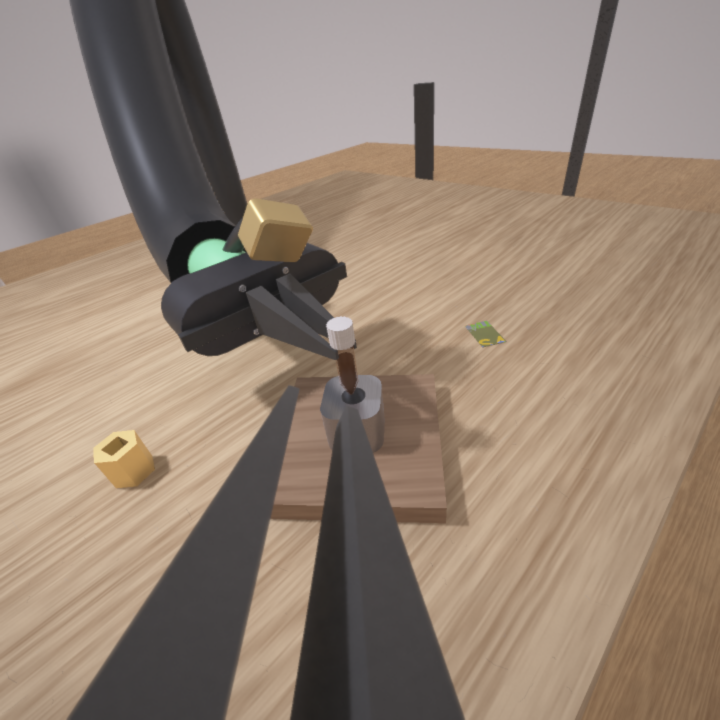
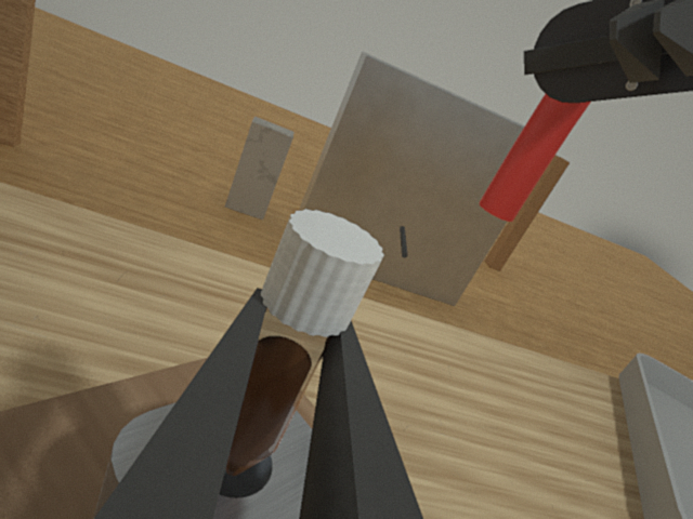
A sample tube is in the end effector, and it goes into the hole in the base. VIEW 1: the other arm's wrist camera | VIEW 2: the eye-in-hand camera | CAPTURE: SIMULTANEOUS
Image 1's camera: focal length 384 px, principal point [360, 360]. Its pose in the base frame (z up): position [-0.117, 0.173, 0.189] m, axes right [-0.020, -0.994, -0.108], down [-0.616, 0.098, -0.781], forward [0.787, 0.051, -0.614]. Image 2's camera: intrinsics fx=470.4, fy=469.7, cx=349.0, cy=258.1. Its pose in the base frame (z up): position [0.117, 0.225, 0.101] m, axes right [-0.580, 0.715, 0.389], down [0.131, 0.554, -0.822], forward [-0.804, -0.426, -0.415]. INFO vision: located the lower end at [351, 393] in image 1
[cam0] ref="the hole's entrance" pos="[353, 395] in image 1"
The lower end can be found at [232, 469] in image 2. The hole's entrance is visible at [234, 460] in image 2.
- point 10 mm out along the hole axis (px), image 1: [351, 383]
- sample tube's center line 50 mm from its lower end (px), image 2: [329, 253]
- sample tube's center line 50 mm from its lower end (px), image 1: [340, 328]
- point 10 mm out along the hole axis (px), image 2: [249, 426]
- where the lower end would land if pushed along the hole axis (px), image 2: [232, 470]
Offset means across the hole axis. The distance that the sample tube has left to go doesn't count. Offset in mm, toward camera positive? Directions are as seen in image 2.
2 mm
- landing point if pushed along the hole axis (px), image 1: [351, 394]
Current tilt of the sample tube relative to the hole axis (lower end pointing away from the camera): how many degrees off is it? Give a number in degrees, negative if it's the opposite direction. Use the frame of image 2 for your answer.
0
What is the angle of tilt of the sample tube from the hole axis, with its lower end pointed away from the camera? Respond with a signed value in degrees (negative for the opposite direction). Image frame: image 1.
0
